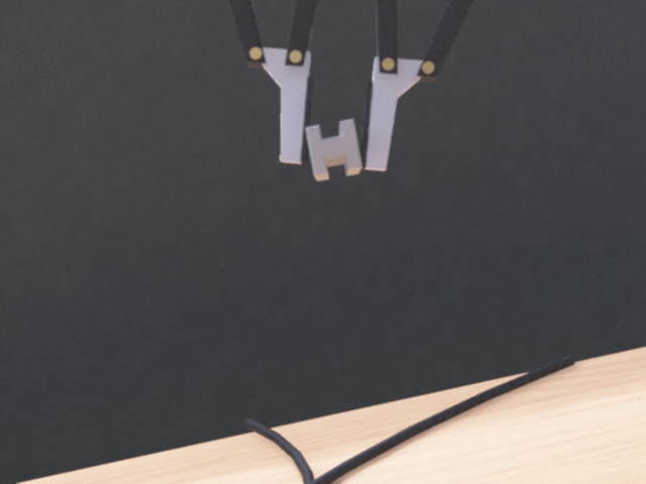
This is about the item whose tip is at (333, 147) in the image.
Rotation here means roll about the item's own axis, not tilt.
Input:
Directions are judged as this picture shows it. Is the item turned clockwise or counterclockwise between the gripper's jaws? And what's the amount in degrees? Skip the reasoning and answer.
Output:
counterclockwise, 15 deg

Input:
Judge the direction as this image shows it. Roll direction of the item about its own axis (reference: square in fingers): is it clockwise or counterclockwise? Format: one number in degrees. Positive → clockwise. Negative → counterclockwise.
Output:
-15
